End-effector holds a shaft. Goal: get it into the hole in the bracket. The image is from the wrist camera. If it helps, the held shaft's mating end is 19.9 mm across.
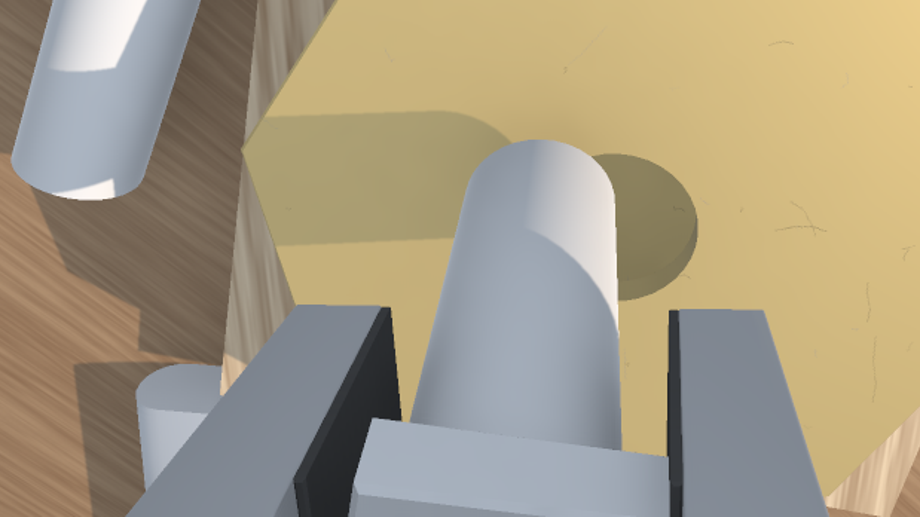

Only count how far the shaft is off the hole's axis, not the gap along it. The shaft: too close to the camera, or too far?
Too close
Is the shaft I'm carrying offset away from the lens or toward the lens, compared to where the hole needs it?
It's offset toward the lens.
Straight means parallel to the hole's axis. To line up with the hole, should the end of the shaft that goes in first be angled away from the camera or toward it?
away
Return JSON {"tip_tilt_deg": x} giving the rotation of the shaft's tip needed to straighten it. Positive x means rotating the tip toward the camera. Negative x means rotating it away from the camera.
{"tip_tilt_deg": -4}
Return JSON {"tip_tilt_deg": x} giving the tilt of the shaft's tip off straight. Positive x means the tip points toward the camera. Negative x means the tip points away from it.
{"tip_tilt_deg": 4}
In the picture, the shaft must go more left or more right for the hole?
More right
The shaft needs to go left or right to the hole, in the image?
Right
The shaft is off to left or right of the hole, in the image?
Left
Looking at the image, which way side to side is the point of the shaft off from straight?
Left
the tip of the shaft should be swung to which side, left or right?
right
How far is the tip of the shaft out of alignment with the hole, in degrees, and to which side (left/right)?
4 degrees, left
